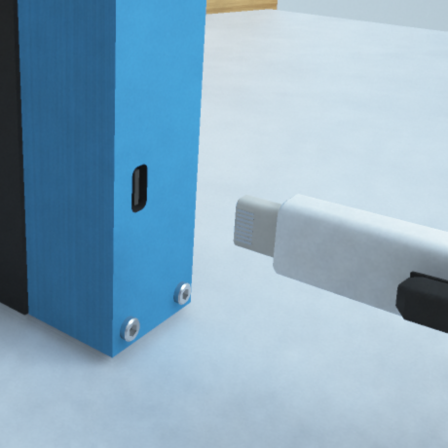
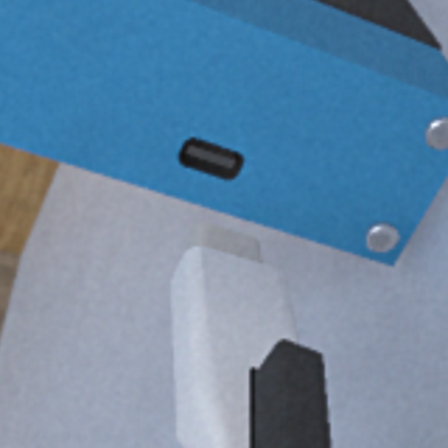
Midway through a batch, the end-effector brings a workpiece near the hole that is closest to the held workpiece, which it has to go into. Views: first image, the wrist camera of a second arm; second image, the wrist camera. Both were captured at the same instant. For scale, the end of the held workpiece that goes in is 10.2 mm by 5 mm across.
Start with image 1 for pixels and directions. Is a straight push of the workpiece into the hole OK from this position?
Yes. It's lined up and straight, so push it straight in.

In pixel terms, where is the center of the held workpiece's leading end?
(240, 219)

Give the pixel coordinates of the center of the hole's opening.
(139, 188)

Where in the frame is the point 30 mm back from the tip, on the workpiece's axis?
(400, 267)

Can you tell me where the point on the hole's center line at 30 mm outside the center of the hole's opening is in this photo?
(264, 225)

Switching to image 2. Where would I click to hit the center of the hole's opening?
(211, 159)

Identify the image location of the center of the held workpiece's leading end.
(223, 242)

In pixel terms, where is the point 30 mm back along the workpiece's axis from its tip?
(241, 383)

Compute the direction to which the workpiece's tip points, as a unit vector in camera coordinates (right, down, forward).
[-0.10, -0.53, 0.84]

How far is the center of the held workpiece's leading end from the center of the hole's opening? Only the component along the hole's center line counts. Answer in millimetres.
24.9 mm

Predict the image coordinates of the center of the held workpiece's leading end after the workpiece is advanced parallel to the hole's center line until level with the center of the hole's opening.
(212, 159)

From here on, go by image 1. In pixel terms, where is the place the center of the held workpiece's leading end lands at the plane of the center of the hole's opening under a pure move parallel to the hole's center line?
(139, 189)
